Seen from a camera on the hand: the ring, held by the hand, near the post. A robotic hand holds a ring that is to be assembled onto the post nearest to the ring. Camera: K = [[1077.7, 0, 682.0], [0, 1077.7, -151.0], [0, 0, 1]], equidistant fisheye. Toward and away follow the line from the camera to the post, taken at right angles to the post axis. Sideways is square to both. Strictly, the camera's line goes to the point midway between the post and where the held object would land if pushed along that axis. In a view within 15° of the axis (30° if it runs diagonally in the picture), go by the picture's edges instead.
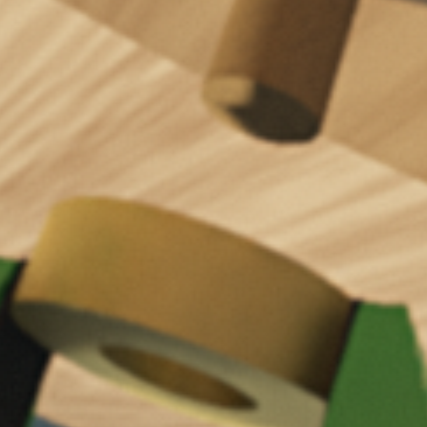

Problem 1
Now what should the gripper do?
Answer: It's lined up and straight, so push it straight on.
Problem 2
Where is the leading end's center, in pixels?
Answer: (208, 281)
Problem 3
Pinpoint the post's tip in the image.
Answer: (260, 113)
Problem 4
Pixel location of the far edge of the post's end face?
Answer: (252, 138)
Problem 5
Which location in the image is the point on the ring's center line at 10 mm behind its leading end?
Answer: (180, 372)
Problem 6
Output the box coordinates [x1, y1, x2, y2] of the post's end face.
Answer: [200, 77, 321, 145]
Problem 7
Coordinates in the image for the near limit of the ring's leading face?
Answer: (224, 226)
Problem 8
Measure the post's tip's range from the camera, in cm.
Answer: 12.1 cm
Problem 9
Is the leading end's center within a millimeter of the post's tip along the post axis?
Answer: No
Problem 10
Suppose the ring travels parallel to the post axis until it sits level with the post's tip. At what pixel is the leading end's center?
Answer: (259, 112)
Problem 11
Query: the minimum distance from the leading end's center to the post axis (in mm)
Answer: 0.2 mm
